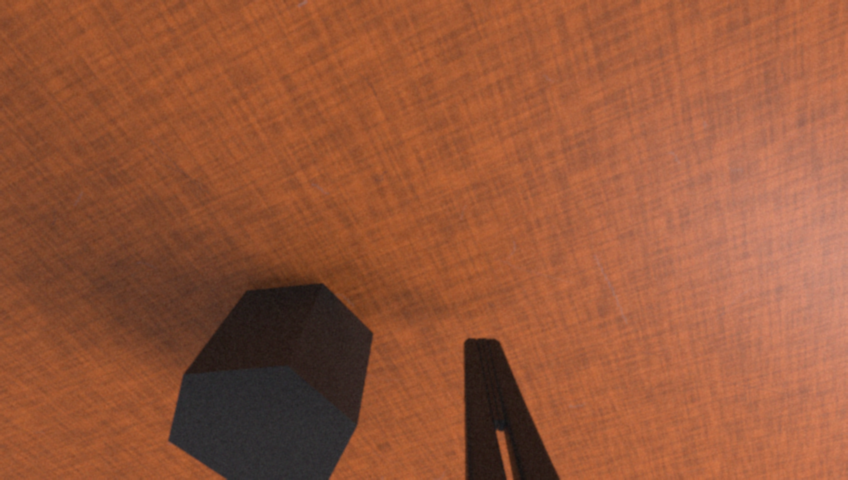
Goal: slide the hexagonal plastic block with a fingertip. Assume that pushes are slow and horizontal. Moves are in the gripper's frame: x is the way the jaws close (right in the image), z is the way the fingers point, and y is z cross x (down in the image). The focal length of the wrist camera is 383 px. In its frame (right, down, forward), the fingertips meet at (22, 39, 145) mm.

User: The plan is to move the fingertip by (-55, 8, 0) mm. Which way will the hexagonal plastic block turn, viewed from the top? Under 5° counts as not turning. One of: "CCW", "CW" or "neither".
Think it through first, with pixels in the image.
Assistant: The push goes from (481, 342) to (336, 355).
In the image, it goes mostly left.
The center of mass is at (284, 380). Projected to the push's height, it's at (293, 359).
The push's line passes through the center of mass.
Pushing left, through the center of mass, slides it with almost no turn.
Answer: neither
